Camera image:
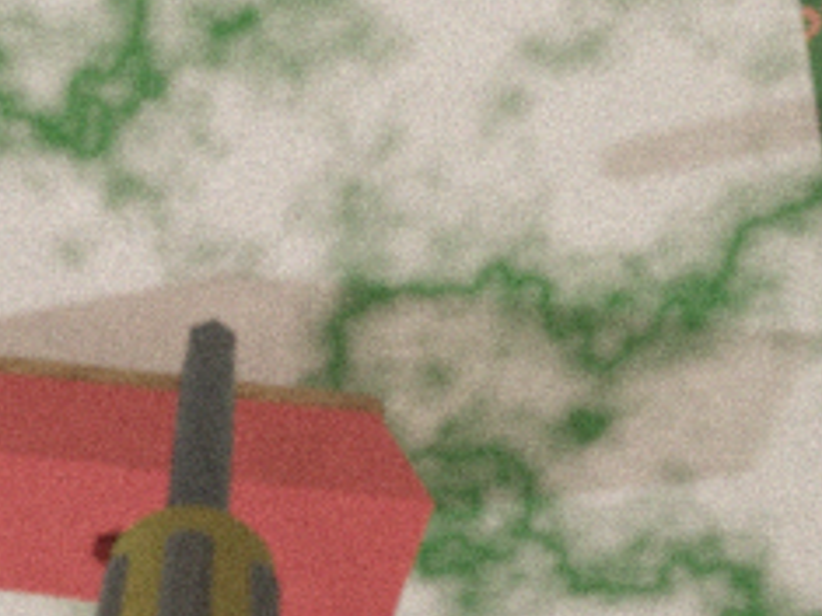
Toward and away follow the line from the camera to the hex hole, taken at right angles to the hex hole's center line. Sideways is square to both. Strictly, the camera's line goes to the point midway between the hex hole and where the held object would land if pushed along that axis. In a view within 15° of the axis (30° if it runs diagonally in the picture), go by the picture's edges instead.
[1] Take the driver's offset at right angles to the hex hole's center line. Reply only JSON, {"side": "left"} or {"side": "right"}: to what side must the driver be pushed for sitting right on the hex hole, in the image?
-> {"side": "left"}
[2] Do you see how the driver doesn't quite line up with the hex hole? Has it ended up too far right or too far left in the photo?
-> It's ended up too far right.
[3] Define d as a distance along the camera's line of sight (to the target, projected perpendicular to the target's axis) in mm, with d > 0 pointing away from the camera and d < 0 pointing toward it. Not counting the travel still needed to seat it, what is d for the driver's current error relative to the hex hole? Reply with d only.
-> -35.9
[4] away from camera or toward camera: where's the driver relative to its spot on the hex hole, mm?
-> toward camera, 35.9 mm
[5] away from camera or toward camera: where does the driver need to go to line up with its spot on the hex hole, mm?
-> away from camera, 35.9 mm
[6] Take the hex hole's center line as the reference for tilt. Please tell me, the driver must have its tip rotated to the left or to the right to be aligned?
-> To the left.
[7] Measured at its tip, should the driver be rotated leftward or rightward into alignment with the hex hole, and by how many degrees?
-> Leftward, 11°
